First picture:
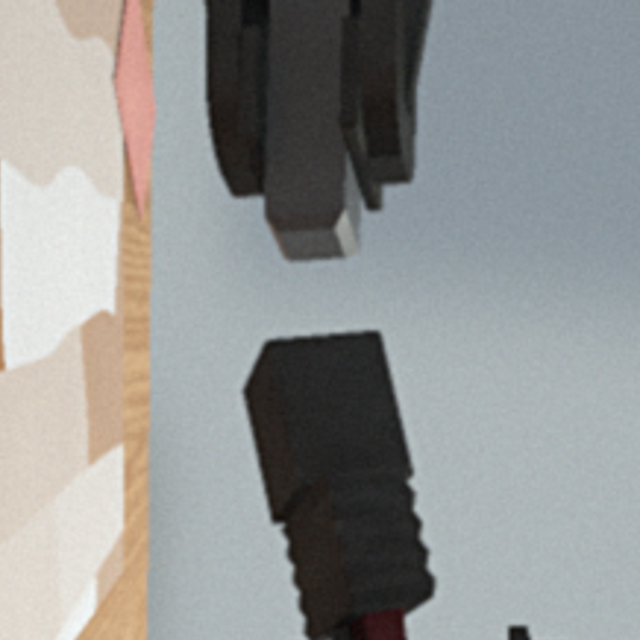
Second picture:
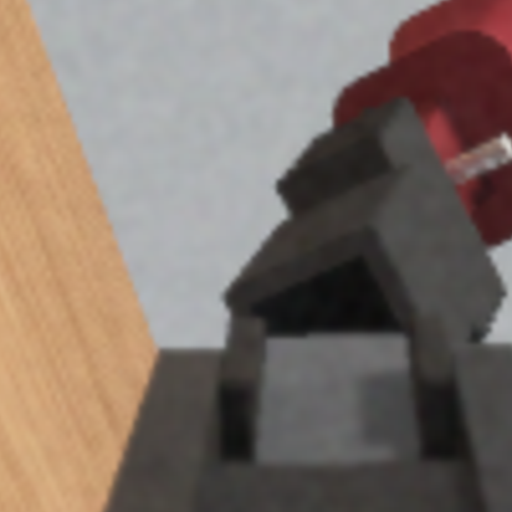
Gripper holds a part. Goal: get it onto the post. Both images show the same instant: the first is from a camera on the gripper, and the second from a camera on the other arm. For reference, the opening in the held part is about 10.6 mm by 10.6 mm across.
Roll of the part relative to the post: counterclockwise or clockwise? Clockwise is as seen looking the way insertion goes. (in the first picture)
clockwise

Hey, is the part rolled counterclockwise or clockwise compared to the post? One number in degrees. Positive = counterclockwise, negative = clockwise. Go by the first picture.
-27

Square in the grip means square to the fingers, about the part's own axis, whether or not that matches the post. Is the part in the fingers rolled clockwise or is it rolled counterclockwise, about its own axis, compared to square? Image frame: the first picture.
clockwise

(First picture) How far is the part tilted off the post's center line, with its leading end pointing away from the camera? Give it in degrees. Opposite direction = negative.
-1

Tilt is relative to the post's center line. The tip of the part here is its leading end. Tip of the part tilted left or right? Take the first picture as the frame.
Left

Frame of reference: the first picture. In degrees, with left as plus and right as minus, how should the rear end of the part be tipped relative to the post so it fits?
+14°
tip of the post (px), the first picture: [312, 245]
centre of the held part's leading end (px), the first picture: [309, 360]
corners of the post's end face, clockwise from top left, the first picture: [278, 233], [335, 228], [346, 258], [292, 262]
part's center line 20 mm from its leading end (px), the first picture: [345, 519]
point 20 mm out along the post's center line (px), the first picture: [309, 402]
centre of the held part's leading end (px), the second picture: [335, 337]
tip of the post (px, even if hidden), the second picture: [337, 394]
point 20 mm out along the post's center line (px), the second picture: [336, 317]
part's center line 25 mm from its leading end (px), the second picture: [396, 238]
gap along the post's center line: 14.8 mm
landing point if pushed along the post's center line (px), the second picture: [336, 396]
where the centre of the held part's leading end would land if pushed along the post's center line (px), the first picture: [312, 245]
